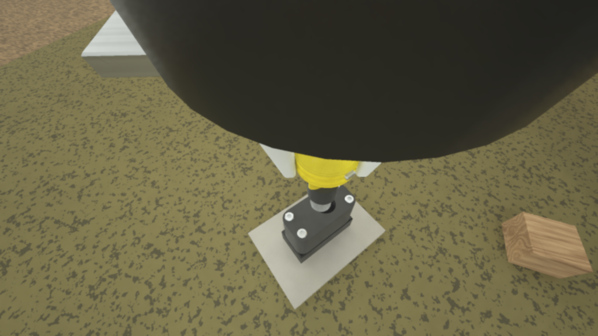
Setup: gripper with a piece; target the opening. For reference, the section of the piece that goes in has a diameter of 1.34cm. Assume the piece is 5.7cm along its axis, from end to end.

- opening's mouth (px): (325, 204)
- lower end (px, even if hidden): (320, 202)
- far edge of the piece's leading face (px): (321, 194)
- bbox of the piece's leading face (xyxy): [310, 194, 330, 211]
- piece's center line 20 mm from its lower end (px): (322, 188)
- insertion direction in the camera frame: [0.01, 0.58, 0.81]
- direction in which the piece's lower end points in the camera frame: [0.02, 0.53, 0.85]
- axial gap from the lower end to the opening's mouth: 14.3 mm
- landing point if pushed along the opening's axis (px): (319, 212)
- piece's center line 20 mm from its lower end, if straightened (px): (322, 186)

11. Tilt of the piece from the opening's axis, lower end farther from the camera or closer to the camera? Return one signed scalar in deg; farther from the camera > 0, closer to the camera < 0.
4

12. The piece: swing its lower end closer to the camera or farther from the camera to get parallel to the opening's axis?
closer

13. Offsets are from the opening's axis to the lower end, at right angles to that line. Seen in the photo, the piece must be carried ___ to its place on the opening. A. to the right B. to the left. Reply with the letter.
A

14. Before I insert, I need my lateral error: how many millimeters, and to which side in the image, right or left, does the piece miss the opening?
3.4 mm, left

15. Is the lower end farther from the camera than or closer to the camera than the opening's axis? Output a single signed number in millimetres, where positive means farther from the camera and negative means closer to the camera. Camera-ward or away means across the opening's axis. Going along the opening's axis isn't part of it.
-7.3
